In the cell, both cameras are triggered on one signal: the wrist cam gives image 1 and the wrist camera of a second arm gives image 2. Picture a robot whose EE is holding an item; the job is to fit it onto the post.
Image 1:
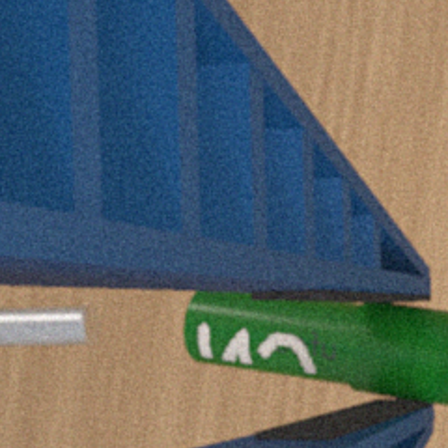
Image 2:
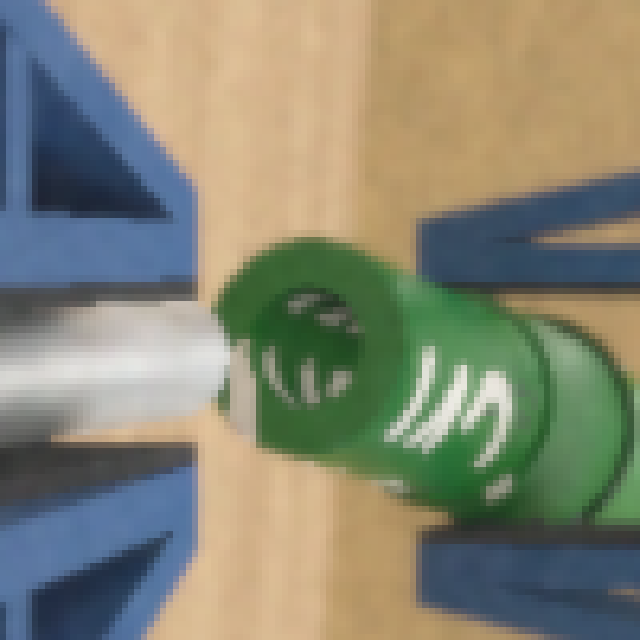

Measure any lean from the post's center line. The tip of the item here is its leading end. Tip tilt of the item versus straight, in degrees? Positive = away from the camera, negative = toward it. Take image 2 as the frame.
+6°

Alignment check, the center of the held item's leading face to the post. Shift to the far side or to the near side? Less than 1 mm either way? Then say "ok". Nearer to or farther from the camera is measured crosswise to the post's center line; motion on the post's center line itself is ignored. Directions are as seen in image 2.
Far side

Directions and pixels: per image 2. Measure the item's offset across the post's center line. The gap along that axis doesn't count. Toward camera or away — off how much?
2.1 mm toward the camera.

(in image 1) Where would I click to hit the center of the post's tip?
(92, 325)

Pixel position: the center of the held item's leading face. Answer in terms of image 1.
(203, 322)

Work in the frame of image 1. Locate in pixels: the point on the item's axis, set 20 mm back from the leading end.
(350, 343)

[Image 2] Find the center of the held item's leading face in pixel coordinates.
(304, 345)

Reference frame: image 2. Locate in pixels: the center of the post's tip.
(171, 356)

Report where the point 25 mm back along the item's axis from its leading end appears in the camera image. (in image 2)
(467, 407)

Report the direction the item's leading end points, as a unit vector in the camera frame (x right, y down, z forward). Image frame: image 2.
[-0.29, -0.15, -0.94]

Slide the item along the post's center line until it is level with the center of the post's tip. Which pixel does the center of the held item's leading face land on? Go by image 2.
(218, 355)

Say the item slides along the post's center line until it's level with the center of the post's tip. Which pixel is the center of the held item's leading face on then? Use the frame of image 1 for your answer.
(85, 325)

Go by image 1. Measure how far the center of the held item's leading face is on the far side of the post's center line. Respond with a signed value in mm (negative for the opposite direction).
-2.1
